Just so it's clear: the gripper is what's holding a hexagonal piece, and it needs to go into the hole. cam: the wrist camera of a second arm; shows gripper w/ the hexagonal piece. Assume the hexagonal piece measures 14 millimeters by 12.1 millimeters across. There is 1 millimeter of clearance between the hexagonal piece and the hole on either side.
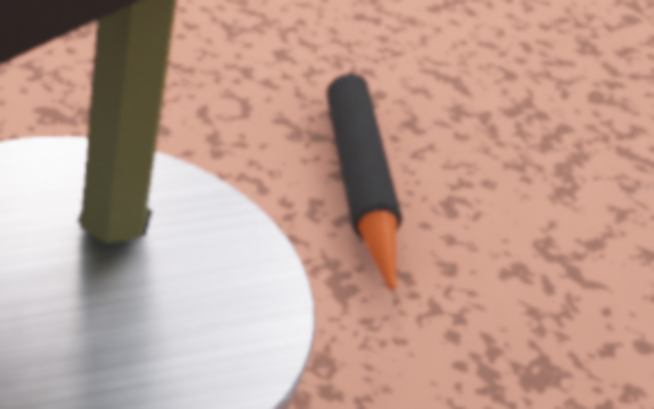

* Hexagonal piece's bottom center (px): (113, 223)
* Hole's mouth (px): (114, 216)
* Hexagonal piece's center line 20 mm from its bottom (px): (123, 130)
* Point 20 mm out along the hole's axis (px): (126, 132)
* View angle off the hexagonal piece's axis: 57°
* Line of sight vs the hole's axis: 50°
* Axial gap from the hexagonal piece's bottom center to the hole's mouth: 1.1 mm
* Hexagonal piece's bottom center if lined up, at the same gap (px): (115, 211)
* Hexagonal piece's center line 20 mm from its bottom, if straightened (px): (124, 138)
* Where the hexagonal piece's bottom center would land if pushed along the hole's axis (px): (112, 227)
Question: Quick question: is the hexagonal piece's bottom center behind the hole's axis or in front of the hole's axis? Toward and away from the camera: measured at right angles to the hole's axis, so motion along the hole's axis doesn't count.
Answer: In front
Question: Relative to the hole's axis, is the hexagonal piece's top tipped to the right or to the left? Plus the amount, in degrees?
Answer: 1° left
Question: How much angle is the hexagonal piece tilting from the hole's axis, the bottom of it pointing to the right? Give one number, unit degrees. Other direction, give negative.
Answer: 1
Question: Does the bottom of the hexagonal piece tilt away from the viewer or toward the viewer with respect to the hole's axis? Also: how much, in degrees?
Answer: 8° toward
